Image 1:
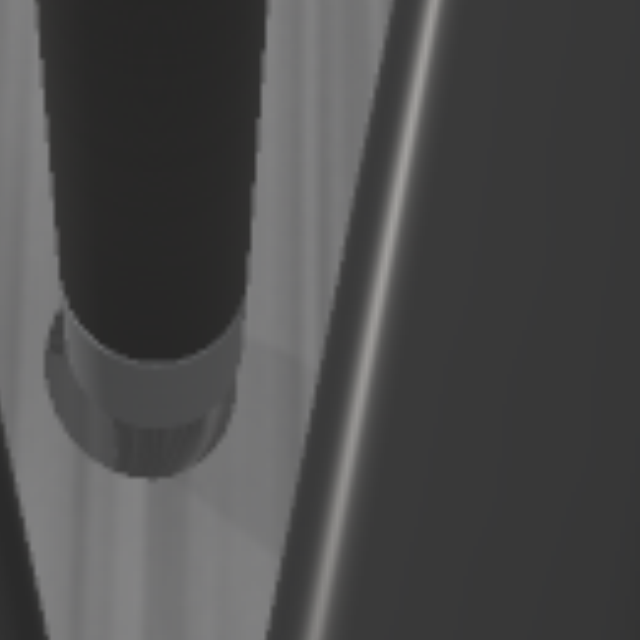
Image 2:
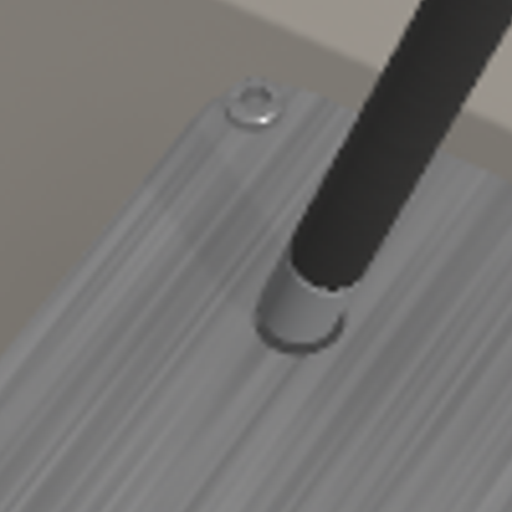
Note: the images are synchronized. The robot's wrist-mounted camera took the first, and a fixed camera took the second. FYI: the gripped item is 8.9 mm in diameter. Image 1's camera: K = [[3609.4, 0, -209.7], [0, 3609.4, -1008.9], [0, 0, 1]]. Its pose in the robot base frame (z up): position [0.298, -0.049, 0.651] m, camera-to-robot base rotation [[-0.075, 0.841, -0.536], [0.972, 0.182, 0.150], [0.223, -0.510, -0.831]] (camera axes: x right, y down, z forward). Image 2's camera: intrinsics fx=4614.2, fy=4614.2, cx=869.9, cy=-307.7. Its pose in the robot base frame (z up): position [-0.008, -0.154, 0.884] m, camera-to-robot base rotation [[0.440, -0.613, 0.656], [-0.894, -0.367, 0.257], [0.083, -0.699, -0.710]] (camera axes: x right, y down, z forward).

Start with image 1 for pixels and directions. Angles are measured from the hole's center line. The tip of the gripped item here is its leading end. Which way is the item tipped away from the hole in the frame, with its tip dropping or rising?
dropping
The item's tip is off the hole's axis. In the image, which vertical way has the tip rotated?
Down
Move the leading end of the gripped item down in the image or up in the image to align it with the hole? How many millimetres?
Down, 1.0 mm
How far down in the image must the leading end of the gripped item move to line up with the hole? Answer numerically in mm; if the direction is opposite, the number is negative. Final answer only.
1.0
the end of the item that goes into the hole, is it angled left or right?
right
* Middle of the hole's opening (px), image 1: (141, 371)
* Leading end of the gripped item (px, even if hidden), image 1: (153, 341)
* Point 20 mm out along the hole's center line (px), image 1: (273, 288)
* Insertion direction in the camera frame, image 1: [-0.22, 0.51, 0.83]
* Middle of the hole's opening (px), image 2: (299, 317)
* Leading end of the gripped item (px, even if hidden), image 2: (295, 311)
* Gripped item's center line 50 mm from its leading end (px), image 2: (417, 97)
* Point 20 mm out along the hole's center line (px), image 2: (298, 205)
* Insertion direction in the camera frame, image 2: [-0.08, 0.70, 0.71]
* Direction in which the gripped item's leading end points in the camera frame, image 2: [-0.34, 0.54, 0.77]
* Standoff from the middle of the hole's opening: 2.5 mm
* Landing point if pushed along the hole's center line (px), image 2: (296, 324)
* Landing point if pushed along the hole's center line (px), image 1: (139, 350)
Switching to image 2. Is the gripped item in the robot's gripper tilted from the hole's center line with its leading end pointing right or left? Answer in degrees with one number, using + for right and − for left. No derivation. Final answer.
-14
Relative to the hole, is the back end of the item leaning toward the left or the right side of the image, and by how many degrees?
Toward the right side, 14 degrees
